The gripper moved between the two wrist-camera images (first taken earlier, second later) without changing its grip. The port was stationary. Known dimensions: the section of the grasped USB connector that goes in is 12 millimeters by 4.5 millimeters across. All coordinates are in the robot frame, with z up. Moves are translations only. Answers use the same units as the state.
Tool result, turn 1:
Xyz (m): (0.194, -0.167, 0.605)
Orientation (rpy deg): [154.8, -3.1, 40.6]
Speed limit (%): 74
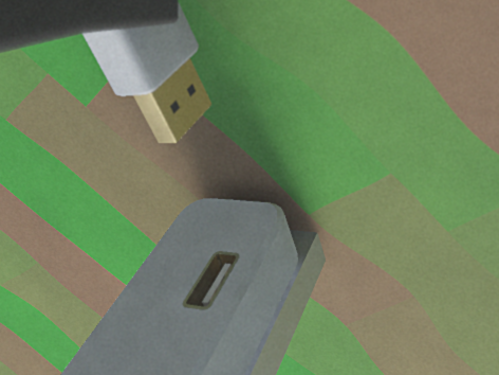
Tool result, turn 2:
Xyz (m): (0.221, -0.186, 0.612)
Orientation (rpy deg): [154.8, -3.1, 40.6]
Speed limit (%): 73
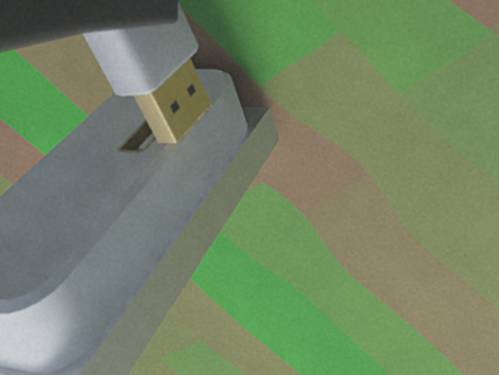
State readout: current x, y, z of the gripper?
(0.221, -0.186, 0.612)

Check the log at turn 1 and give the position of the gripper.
(0.194, -0.167, 0.605)

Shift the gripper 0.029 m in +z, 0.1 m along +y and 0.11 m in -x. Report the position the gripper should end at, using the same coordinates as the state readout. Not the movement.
(0.111, -0.086, 0.641)

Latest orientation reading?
[154.8, -3.1, 40.6]
